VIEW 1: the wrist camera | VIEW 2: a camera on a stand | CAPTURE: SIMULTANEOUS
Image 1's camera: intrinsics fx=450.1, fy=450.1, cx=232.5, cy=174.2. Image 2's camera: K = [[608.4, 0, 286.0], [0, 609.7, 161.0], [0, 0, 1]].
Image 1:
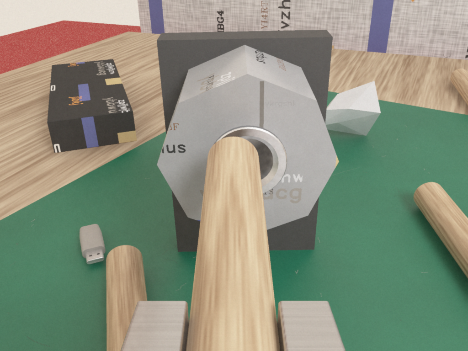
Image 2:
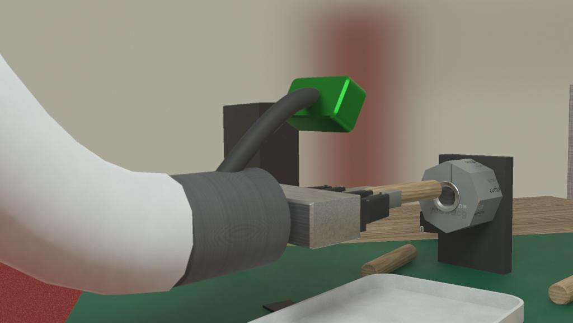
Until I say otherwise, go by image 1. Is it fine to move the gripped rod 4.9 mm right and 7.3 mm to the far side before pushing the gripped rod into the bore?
Yes. It's already straight, so go ahead.
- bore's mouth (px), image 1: (248, 163)
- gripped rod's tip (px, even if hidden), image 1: (233, 158)
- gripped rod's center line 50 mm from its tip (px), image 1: (233, 258)
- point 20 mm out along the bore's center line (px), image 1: (249, 194)
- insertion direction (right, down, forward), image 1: [0.00, -0.49, 0.87]
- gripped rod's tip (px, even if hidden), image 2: (434, 189)
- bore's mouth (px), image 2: (445, 196)
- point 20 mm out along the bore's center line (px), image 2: (432, 199)
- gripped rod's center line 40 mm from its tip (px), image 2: (406, 192)
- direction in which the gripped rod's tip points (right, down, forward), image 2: [0.74, -0.05, 0.67]
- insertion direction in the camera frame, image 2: [0.74, -0.06, 0.67]
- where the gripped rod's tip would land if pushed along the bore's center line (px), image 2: (440, 188)
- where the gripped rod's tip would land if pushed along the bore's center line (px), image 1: (233, 145)
